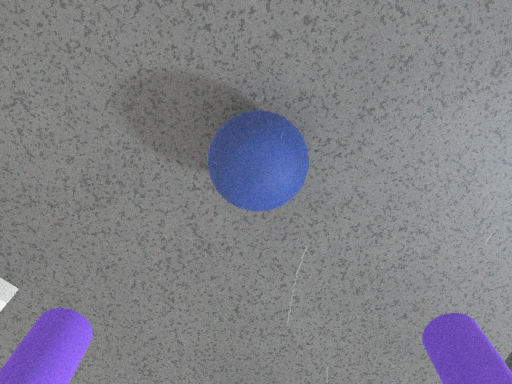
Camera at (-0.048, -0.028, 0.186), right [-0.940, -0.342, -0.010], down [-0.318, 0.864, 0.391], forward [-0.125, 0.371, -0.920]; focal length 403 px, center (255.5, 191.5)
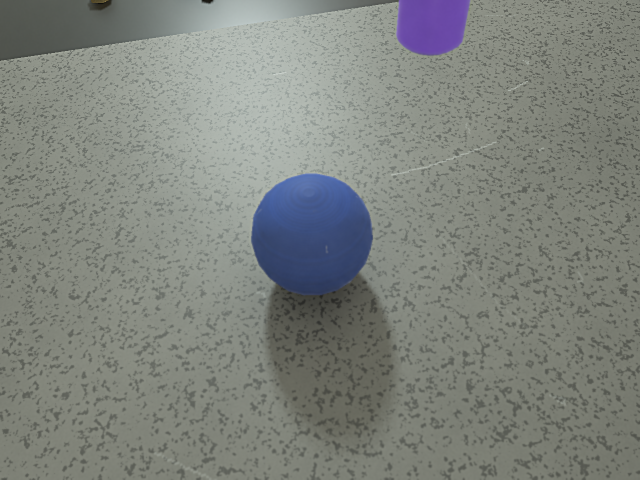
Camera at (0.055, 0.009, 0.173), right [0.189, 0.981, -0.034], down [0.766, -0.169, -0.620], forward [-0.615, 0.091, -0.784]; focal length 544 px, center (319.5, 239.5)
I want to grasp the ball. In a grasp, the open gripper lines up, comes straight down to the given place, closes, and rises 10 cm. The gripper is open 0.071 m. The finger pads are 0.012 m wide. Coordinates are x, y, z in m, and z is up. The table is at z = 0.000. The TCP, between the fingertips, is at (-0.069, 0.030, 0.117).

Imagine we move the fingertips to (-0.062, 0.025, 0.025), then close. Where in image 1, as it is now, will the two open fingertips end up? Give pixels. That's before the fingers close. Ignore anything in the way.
(163, 162) and (331, 163)

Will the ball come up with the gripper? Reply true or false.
true

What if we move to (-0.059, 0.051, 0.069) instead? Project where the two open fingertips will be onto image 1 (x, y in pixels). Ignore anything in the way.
(106, 267) and (312, 269)

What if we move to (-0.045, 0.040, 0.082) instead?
(52, 248) and (289, 251)

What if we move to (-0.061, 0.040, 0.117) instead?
(50, 353) and (367, 357)
